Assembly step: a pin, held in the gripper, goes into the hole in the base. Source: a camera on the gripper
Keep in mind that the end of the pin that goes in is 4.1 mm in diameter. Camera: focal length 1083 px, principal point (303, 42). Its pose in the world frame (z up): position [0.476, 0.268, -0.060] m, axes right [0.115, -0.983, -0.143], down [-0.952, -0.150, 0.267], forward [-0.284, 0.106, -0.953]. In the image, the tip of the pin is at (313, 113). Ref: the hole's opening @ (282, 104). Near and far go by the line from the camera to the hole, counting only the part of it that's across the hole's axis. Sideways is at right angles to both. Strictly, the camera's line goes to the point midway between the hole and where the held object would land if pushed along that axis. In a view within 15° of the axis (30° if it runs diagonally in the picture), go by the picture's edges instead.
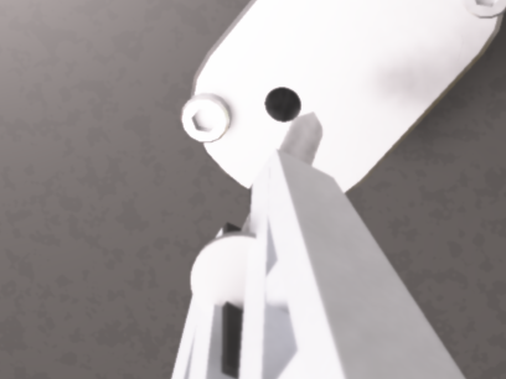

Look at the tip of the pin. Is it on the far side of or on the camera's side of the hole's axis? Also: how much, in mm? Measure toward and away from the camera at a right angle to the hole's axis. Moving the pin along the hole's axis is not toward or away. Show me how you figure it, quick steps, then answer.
Tip at (313, 113), hole at (282, 104)
Gap along the axis ≈ 11.6 mm
Pushed straight in, it lands at (324, 85)
Its miss has a component of 34.8 px towards the camera
Scale that way ≈ 6.96 px/mm
Offset = 34.8 / 6.96 = 5.0 mm
Answer: 5.0 mm to the camera's side
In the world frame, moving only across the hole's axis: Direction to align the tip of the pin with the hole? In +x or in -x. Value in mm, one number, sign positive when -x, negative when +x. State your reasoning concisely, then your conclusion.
Move right ≈ -4.1 mm, along [-0.29, -0.96, 0.00]
Move away from the camera ≈ 5.0 mm, along [-0.96, 0.29, 0.00]
x: -4.1 × -0.29 + 5.0 × -0.96 = -3.6 mm
Answer: +3.6
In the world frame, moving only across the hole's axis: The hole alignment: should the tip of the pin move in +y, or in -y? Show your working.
Move right ≈ -4.1 mm, along [-0.29, -0.96, 0.00]
Move away from the camera ≈ 5.0 mm, along [-0.96, 0.29, 0.00]
y: -4.1 × -0.96 + 5.0 × 0.29 = 5.4 mm
Answer: +y
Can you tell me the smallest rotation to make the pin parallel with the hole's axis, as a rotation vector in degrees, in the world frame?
[0, 0, 0]
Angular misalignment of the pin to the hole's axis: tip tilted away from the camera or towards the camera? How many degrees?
0°
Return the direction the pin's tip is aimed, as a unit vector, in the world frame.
[0.00, 0.00, -1.00]
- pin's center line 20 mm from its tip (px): (287, 176)
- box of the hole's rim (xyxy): [264, 86, 301, 122]
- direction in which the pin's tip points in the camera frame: [0.14, -0.27, 0.95]
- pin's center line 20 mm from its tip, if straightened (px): (287, 176)
